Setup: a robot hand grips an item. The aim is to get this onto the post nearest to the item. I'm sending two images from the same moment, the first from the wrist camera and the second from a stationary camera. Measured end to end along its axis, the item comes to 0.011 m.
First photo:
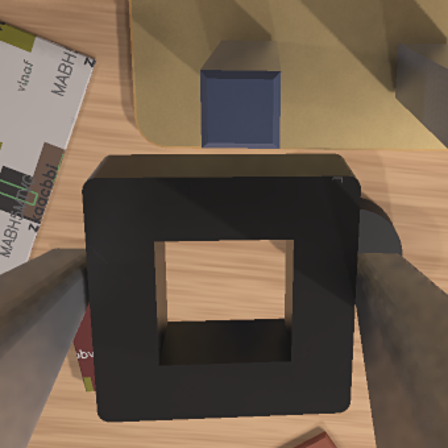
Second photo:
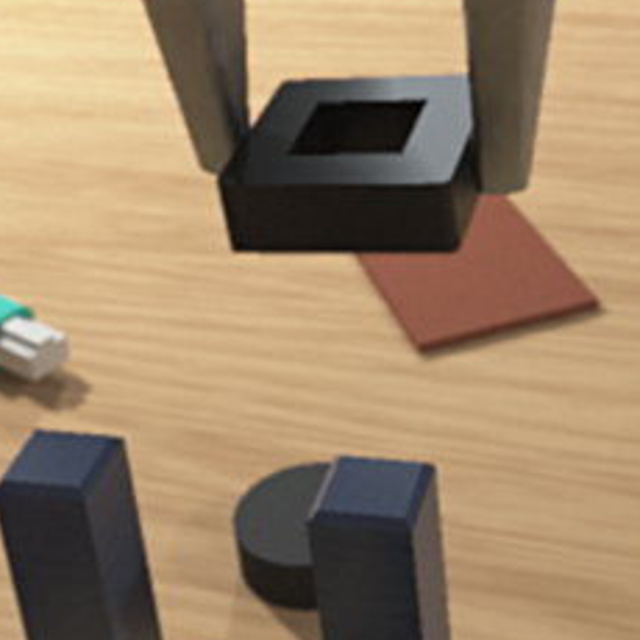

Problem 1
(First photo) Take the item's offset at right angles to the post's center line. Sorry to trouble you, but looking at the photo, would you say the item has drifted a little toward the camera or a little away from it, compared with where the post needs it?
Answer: away
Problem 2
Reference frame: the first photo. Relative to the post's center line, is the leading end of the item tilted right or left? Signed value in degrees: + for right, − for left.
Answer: -3
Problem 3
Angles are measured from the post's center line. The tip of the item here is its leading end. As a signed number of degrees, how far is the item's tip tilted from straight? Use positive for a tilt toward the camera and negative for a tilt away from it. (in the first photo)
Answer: -2°
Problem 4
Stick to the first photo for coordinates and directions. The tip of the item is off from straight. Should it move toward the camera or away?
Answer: toward
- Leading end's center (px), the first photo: (226, 266)
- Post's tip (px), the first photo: (240, 111)
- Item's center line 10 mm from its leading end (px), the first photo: (225, 299)
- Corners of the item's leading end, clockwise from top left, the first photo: (100, 154), (345, 153), (337, 365), (113, 372)
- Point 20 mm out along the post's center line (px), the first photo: (235, 136)
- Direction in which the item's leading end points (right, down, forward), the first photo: [-0.09, -0.26, 0.96]
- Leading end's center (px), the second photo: (370, 195)
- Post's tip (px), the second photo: (371, 485)
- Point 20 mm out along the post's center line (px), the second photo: (359, 373)
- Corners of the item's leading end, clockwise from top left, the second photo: (294, 143), (501, 139), (459, 255), (227, 254)
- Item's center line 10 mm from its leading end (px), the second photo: (359, 133)
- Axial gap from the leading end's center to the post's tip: 42 mm
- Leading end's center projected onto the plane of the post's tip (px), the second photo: (394, 430)
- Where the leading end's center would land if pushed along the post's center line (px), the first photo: (239, 176)
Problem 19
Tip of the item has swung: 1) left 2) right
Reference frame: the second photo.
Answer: 2
